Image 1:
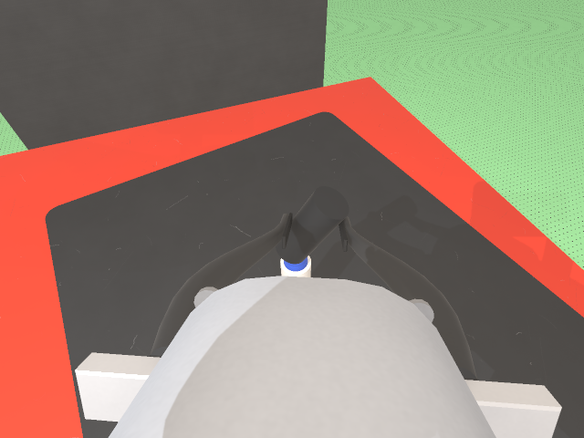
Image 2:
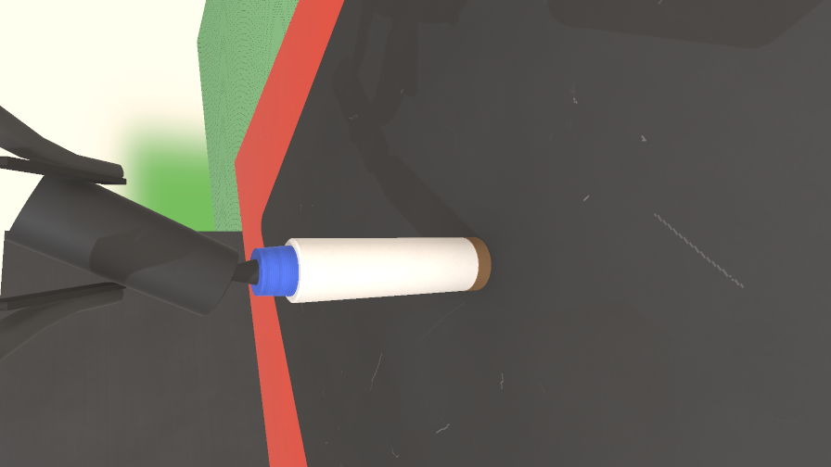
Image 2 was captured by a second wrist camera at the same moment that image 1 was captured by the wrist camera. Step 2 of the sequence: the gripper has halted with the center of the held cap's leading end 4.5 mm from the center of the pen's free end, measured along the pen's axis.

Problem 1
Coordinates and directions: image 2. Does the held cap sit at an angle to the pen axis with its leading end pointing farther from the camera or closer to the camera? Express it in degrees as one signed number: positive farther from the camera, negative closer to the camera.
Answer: 4

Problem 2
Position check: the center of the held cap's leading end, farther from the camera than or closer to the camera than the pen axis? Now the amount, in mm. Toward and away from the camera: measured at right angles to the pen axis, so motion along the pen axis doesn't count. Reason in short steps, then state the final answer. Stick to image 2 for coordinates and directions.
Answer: Image 2: leading end at [219, 282], pen at [231, 272]
Image 1: leading end at [290, 249], pen at [295, 244]
Let g be the gap along the axis, d the offset away from image 2's camera, and s the offset downward in image 2
s ≈ 2.6 mm
In image 2 it looks 3.0 mm out along the axis: 0.98 g + 0.22 d = 3.0
In image 1 it looks -2.4 mm out along the axis: 0.6 g + 0.8 d + 0.01 s = -2.4
Solving: g = 4.5 mm, d = -6.4 mm
Answer: closer, 6.4 mm

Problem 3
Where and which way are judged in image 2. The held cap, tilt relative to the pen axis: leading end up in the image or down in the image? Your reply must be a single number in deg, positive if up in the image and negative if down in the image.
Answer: -26

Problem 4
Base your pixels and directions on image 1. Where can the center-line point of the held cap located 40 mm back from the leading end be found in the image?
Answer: [324, 210]

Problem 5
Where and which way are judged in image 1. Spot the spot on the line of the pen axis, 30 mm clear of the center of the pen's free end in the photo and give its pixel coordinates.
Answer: [294, 211]

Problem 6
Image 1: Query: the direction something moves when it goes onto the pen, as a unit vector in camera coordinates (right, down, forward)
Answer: [0.02, 0.64, 0.77]

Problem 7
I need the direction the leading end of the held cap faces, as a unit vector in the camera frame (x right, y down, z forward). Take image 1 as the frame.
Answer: [-0.43, 0.53, 0.73]

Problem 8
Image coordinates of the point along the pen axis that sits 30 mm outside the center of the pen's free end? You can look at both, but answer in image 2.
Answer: [111, 277]

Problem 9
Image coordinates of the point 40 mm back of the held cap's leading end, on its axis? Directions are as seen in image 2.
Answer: [61, 214]

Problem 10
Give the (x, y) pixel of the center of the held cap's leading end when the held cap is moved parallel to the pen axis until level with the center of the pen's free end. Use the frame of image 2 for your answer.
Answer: [236, 281]

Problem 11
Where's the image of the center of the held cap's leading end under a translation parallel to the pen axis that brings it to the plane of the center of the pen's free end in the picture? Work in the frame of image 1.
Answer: [291, 253]

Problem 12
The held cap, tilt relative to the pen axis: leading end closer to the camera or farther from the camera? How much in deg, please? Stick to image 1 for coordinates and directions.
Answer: farther, 5°

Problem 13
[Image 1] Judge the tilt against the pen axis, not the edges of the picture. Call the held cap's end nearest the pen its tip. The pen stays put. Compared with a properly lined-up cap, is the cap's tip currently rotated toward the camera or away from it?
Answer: The tip is rotated 5° away from the camera.

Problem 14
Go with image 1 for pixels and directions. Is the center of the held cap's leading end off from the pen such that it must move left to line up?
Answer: no
